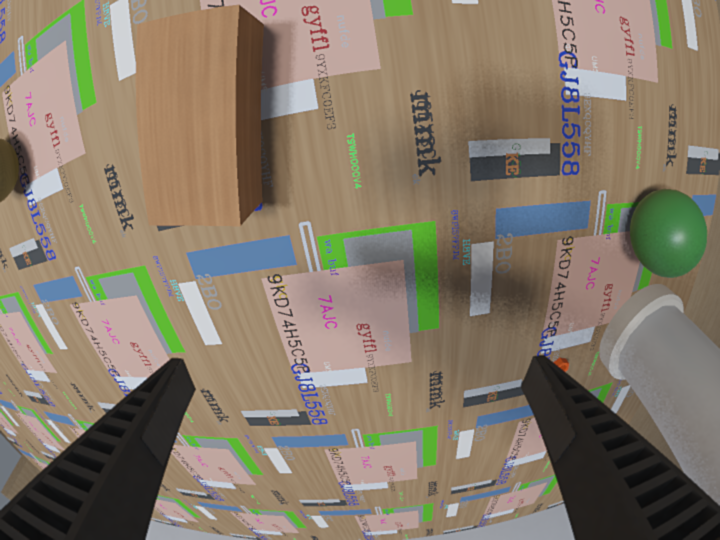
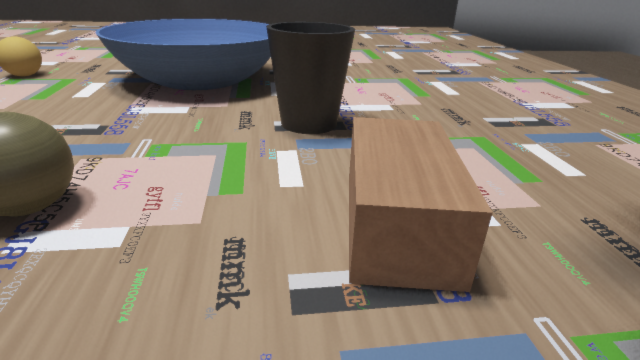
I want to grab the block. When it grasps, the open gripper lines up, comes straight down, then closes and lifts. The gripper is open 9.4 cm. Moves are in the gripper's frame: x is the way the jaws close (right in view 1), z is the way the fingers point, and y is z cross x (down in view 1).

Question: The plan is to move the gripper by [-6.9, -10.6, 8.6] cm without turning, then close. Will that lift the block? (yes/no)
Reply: yes

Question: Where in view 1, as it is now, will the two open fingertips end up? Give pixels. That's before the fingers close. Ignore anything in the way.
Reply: [117, 53] and [302, 14]

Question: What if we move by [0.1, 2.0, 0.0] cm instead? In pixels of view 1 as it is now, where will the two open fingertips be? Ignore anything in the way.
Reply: [214, 418] and [511, 415]

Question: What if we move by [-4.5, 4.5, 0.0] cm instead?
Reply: [133, 439] and [364, 466]

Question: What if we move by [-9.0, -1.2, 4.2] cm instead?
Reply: [63, 269] and [237, 268]

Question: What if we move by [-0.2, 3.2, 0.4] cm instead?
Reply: [217, 429] and [488, 429]

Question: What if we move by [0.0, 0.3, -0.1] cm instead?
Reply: [191, 384] and [524, 382]

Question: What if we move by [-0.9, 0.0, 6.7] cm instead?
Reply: [231, 265] and [446, 264]

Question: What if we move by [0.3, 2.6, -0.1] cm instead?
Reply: [223, 432] and [510, 427]

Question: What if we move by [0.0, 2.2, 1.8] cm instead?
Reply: [226, 382] and [489, 380]
